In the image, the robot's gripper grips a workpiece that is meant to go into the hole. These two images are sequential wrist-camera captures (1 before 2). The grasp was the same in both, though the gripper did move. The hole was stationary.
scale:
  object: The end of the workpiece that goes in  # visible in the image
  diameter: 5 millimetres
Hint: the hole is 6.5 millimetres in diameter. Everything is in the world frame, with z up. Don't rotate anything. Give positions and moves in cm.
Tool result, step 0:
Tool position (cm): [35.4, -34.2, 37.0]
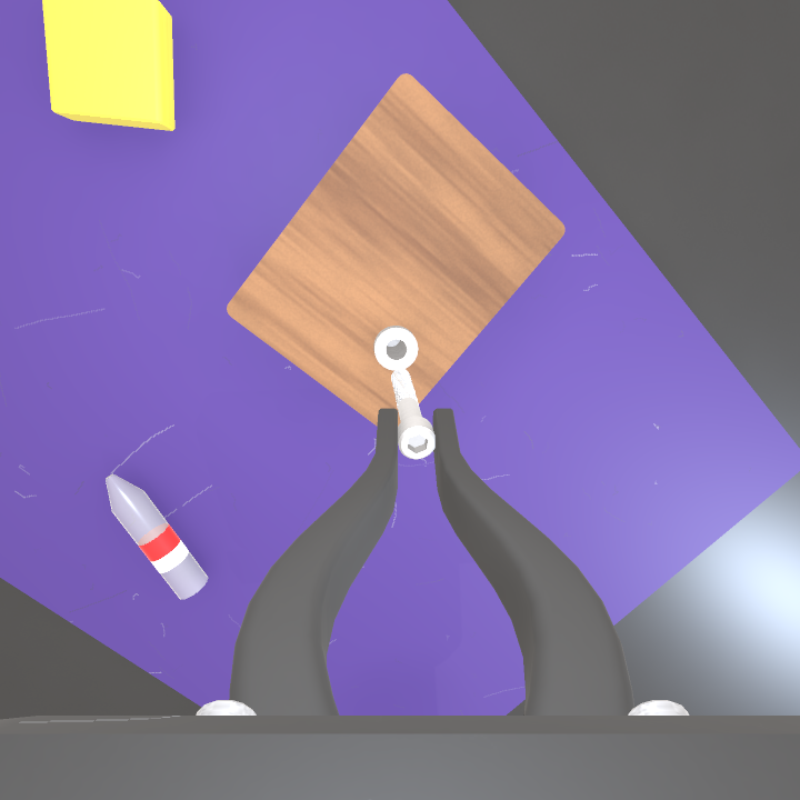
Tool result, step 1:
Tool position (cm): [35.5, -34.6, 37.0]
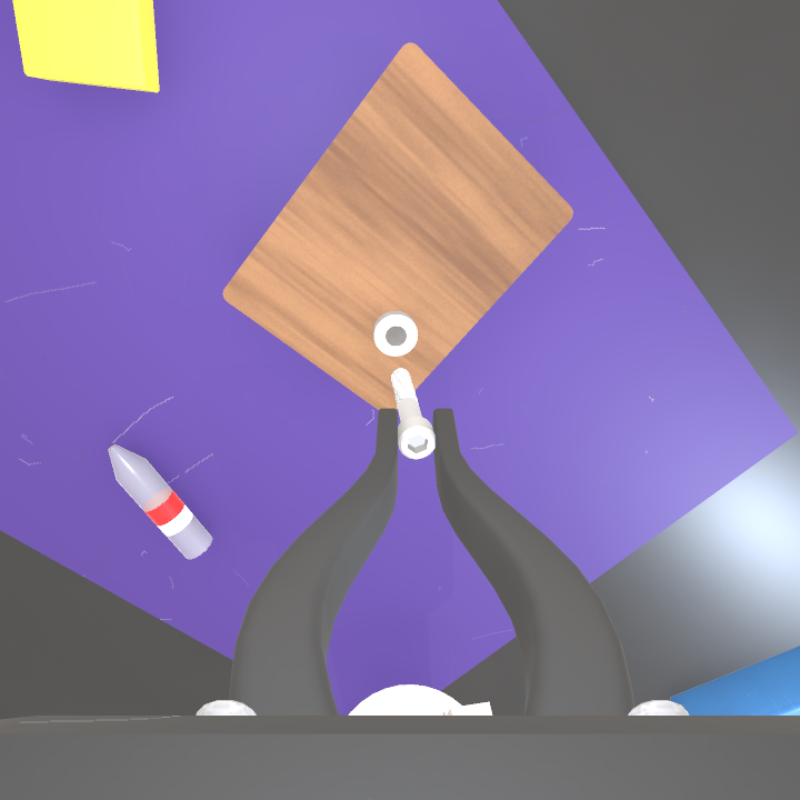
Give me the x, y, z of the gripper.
[35.5, -34.6, 37.0]

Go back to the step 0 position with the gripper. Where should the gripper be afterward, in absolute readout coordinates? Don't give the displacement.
[35.4, -34.2, 37.0]
